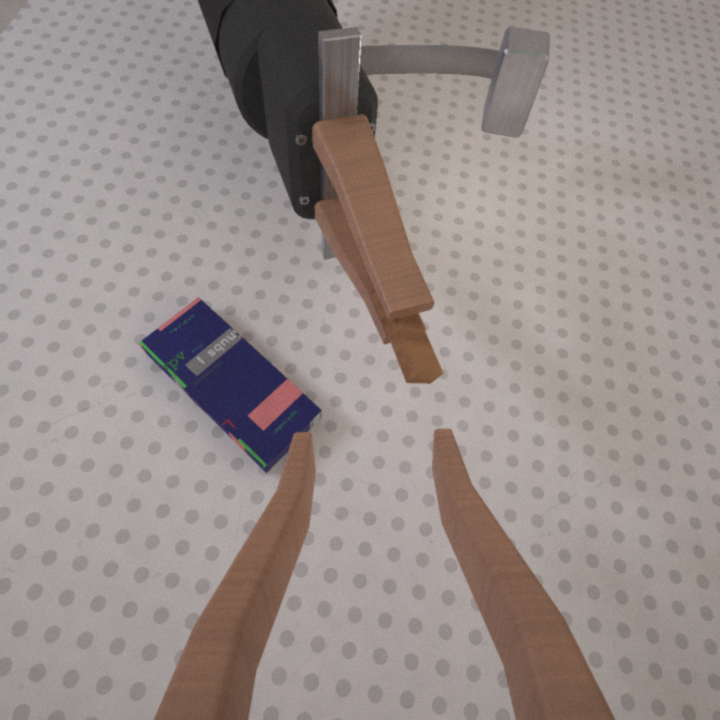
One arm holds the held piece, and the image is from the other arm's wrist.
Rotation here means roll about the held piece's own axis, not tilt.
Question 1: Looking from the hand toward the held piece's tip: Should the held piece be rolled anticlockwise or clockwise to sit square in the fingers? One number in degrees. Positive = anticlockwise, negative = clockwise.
-32
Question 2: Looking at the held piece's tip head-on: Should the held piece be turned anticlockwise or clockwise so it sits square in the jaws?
Anticlockwise
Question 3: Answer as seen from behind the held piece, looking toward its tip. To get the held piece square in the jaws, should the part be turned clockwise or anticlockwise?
Clockwise
